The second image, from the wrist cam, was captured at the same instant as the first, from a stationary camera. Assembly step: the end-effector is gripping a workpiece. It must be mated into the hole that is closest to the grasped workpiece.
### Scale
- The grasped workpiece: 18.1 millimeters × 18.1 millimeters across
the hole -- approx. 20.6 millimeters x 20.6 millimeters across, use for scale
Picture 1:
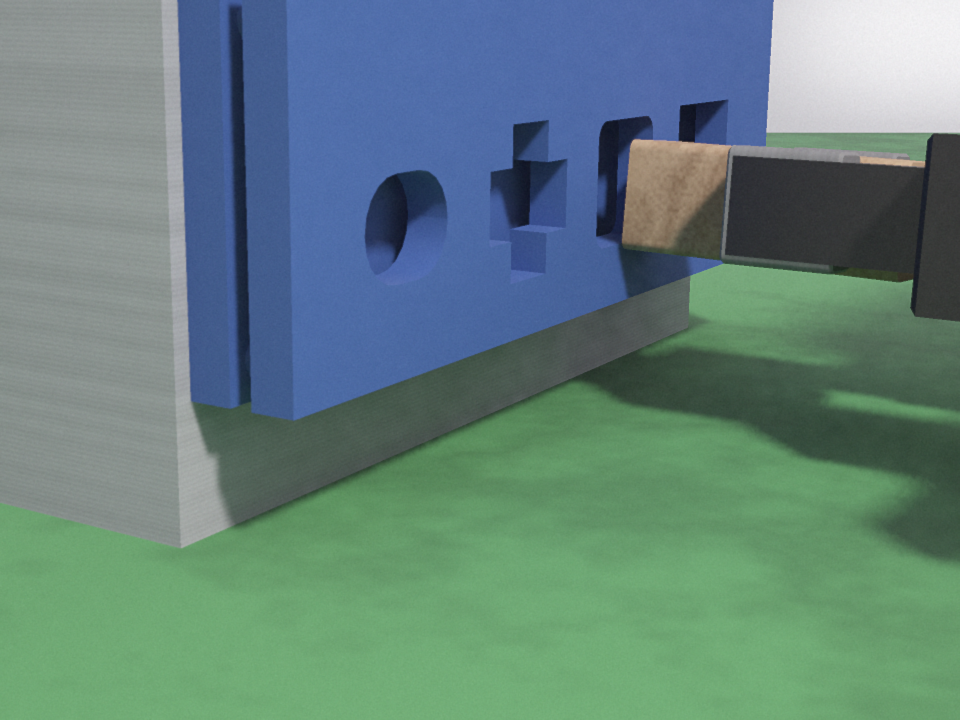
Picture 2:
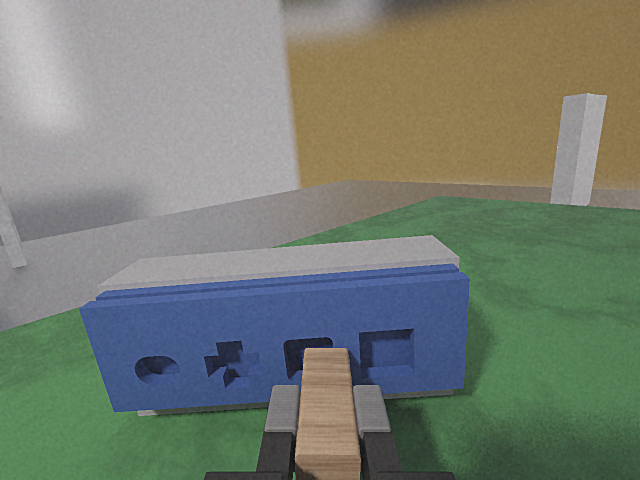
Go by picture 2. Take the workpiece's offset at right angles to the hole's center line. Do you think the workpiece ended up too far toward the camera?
No

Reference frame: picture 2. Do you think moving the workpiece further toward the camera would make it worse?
No

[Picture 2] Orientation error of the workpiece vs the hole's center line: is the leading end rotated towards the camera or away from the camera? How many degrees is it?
1° towards

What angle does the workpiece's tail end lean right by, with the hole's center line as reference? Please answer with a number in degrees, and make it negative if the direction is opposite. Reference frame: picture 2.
-1

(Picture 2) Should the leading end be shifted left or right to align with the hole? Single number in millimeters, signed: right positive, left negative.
-7.0

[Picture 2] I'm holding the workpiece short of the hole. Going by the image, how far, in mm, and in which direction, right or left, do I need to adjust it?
7.0 mm, left

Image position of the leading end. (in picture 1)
[649, 193]

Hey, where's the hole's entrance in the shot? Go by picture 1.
[625, 180]

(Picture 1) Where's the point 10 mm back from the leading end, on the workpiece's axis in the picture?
[704, 199]

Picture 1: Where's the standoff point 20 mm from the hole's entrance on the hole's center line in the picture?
[739, 189]

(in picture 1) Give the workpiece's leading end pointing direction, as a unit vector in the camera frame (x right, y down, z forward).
[-0.85, -0.15, 0.50]

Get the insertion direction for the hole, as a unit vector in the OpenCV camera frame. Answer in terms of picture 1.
[-0.86, -0.13, 0.50]

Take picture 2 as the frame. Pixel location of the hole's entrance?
[309, 359]

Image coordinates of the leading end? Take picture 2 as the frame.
[326, 366]

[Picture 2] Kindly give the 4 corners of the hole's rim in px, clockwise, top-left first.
[282, 340], [332, 336], [335, 378], [288, 381]

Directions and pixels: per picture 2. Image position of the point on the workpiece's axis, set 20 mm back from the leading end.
[326, 404]

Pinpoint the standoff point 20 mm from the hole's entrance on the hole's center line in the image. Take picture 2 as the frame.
[307, 395]

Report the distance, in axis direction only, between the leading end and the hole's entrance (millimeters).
1.4

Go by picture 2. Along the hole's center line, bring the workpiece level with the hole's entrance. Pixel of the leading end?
[326, 363]

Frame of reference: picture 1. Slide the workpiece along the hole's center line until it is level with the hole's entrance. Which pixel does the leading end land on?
[642, 193]
